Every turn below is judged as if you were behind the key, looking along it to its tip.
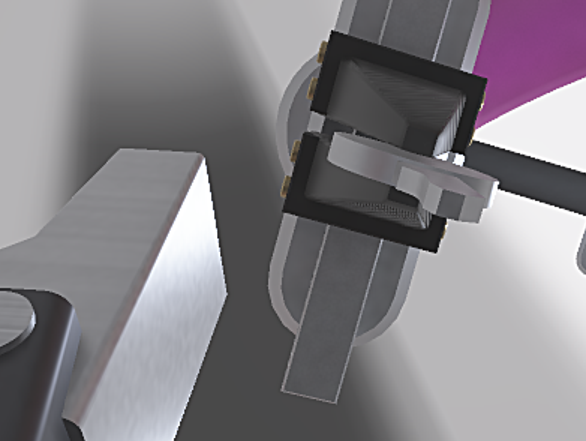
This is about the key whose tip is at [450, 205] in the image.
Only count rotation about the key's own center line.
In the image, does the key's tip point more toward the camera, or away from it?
toward
